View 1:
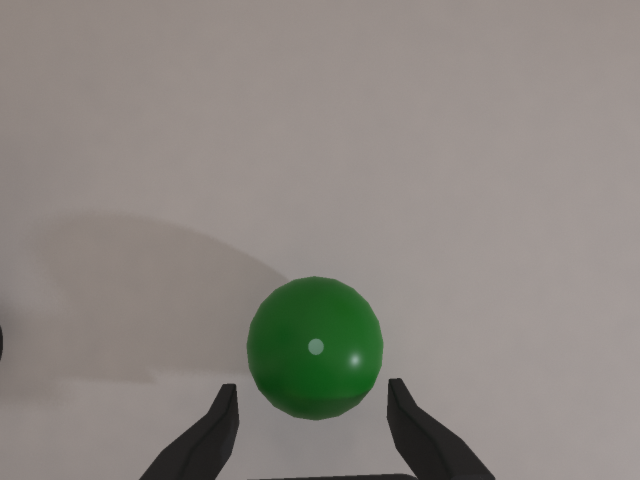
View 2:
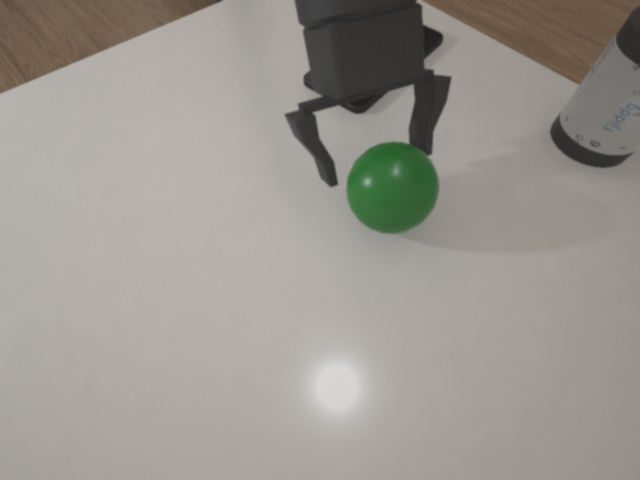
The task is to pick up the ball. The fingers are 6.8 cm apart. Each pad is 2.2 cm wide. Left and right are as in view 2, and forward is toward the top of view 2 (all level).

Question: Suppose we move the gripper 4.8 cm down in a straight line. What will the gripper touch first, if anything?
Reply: The table
